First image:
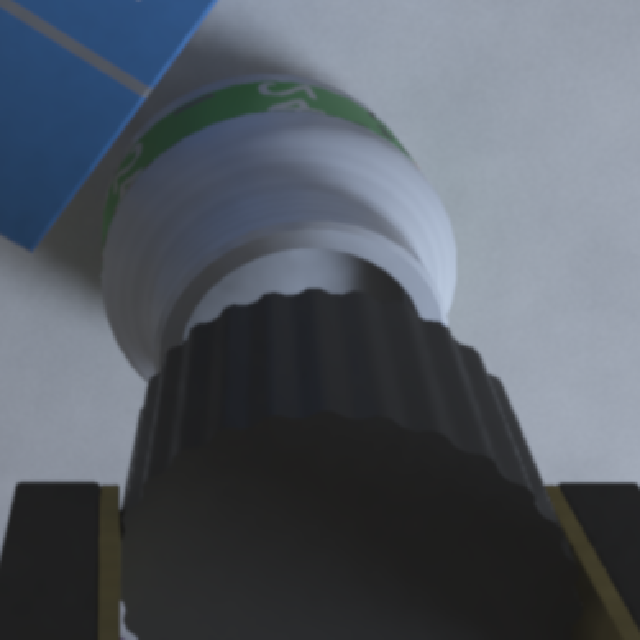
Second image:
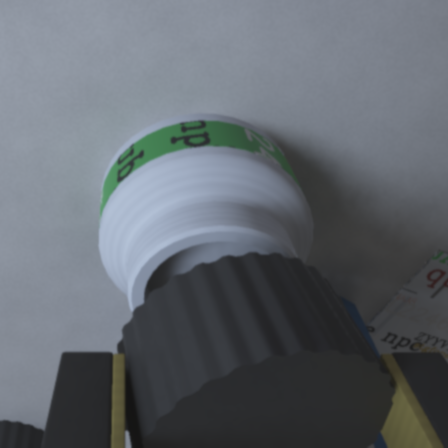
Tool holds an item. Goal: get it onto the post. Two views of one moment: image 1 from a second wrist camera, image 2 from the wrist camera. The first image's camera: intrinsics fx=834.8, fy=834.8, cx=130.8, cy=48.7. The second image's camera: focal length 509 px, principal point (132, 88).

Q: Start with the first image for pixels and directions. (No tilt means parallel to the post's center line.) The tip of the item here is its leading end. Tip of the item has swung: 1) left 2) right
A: 2
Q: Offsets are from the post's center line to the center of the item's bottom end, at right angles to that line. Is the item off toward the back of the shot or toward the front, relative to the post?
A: Toward the back
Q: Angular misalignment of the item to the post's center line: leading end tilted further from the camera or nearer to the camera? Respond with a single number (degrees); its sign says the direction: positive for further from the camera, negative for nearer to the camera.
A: 3
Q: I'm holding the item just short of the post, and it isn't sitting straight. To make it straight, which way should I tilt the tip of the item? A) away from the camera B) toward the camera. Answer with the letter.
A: B
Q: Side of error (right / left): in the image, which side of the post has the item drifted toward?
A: Left
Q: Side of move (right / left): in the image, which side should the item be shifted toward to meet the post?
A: Right
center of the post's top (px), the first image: (302, 354)
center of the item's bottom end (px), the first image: (322, 449)
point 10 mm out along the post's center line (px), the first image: (318, 404)
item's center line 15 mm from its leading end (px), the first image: (332, 550)
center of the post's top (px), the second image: (216, 296)
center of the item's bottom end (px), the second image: (228, 336)
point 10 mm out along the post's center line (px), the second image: (223, 332)
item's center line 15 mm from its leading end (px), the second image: (255, 407)
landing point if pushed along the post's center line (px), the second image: (217, 284)
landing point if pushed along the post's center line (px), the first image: (300, 376)
